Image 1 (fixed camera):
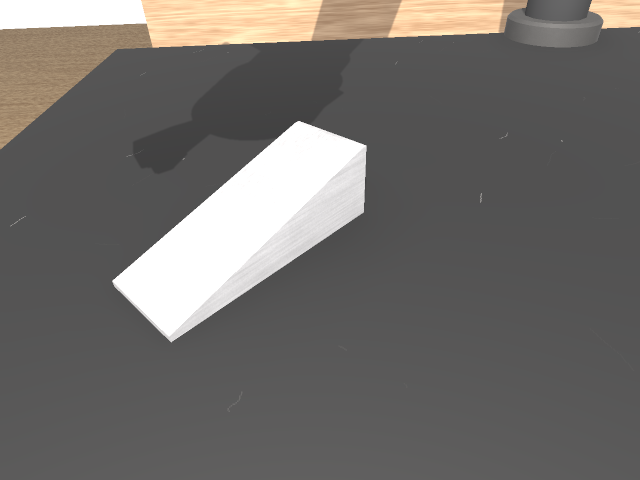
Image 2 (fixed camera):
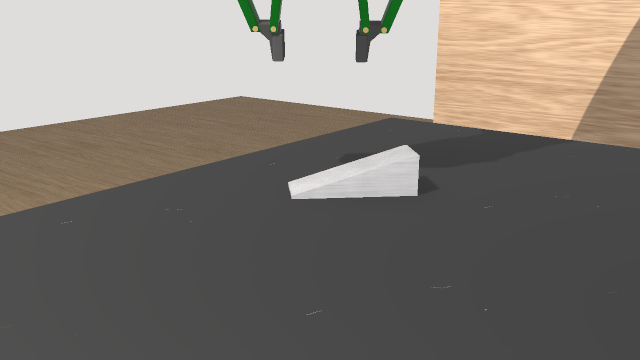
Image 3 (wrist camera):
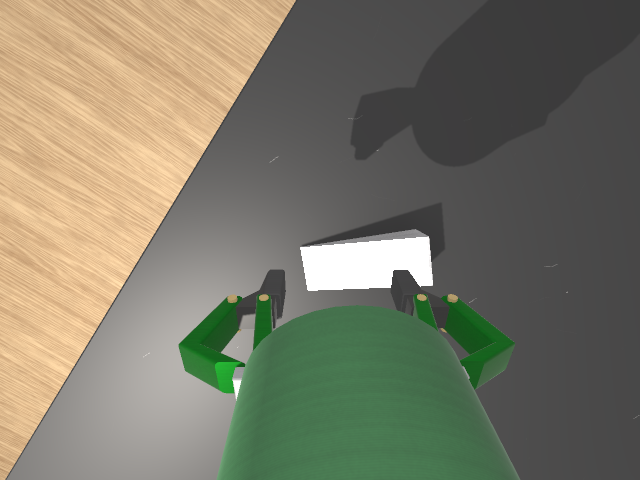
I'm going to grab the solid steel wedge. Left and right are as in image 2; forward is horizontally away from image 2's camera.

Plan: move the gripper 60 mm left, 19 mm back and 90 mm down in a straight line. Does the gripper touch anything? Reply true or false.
false
